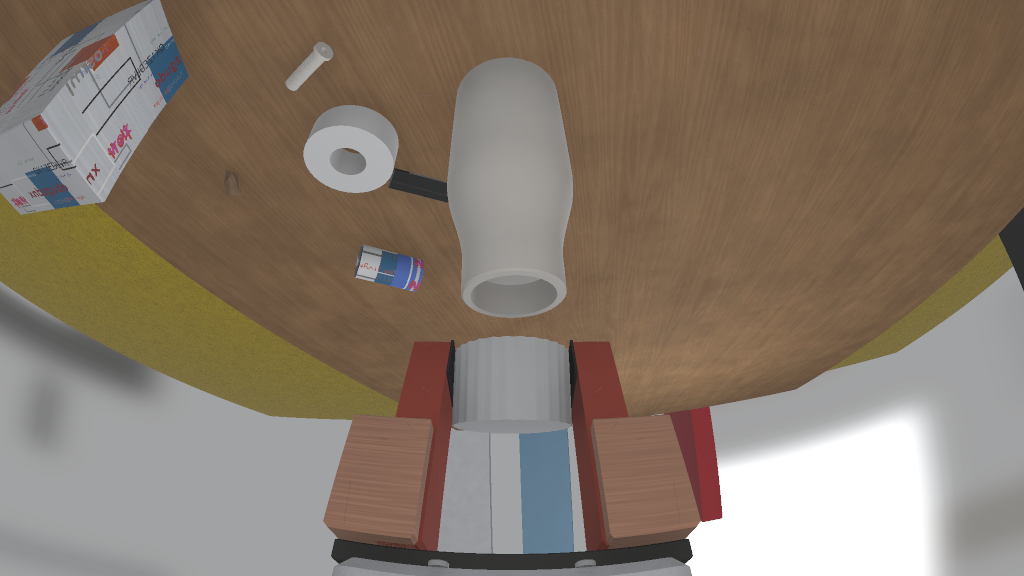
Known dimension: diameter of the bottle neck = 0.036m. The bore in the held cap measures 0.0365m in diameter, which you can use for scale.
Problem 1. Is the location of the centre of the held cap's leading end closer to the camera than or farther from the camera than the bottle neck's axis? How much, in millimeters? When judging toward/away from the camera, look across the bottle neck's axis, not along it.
20 mm farther
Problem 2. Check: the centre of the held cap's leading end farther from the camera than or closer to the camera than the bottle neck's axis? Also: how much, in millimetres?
20 mm farther
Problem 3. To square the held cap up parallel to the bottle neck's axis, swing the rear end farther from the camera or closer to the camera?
closer
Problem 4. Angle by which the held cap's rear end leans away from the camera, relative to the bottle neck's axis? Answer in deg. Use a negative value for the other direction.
1.8
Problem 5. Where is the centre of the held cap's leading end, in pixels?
(511, 354)
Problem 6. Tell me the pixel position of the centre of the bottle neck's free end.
(513, 297)
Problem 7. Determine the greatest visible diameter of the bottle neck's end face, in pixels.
102
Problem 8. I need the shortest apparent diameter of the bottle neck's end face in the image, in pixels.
46
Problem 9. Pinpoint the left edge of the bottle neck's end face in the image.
(463, 298)
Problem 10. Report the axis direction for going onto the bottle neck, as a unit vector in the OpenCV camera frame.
[-0.03, -0.88, 0.47]
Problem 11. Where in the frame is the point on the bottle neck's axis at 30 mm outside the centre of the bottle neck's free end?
(516, 383)
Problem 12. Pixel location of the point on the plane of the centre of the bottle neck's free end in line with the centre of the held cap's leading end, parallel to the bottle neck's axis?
(510, 320)
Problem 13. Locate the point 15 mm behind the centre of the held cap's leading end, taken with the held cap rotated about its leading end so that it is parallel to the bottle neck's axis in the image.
(513, 394)
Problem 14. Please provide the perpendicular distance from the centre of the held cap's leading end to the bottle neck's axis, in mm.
20
